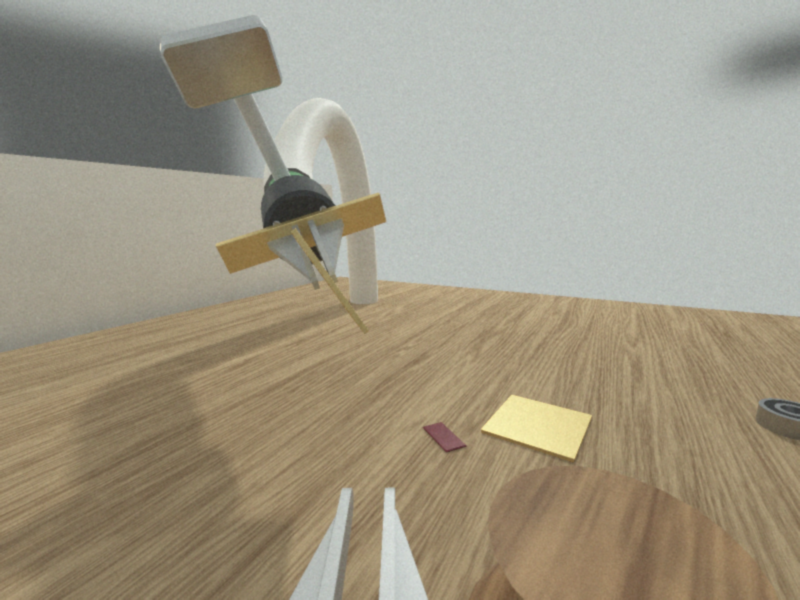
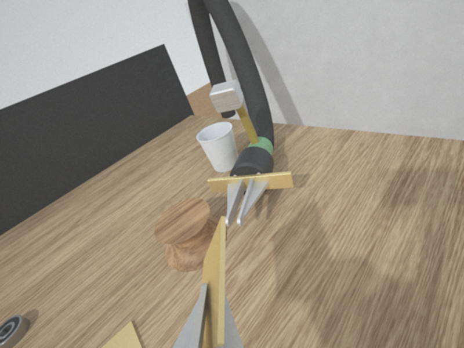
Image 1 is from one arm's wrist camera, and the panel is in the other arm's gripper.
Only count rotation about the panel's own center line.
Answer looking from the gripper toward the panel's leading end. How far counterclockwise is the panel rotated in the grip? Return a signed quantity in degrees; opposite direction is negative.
-15.5
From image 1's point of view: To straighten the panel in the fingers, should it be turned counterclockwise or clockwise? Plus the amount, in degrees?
clockwise, 15.5°
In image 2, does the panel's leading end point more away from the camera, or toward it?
away
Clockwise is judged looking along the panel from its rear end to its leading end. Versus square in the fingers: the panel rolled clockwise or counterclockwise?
clockwise
